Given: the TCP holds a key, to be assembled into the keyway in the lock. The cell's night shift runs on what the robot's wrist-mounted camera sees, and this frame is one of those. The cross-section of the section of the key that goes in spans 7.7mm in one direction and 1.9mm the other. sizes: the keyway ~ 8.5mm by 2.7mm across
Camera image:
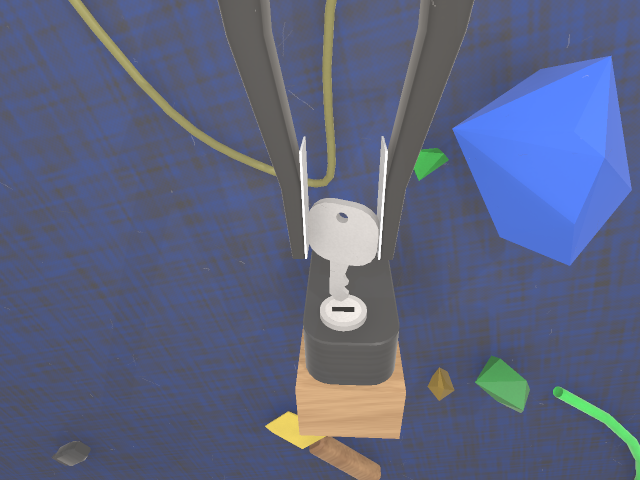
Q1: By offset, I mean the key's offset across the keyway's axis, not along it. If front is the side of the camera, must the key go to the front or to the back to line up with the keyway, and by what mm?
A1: To the front, 4 mm.
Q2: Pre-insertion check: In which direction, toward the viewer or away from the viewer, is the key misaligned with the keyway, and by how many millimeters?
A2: Away from the viewer, 4 mm
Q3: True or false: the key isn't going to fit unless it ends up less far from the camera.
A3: True
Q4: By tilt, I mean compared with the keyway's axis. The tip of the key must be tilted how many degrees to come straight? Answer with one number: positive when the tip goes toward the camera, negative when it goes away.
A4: +7°
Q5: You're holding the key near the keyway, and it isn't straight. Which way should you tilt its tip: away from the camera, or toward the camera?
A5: toward
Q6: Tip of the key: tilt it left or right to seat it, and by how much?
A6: Right by 2°
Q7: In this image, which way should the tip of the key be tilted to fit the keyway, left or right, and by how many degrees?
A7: Right, 2 degrees
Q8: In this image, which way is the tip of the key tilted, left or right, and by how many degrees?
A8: Left, 2 degrees
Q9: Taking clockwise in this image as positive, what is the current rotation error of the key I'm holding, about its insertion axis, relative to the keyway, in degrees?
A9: +17°
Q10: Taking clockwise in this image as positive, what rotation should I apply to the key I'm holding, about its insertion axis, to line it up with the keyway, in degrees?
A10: -17°
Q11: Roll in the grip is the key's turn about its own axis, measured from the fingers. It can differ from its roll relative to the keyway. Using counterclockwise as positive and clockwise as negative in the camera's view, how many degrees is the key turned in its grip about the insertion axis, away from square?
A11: -17°
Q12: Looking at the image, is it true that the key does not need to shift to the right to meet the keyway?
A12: No
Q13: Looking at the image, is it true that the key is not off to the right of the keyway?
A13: Yes
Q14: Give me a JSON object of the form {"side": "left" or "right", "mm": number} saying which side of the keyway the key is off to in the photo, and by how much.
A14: {"side": "left", "mm": 1}
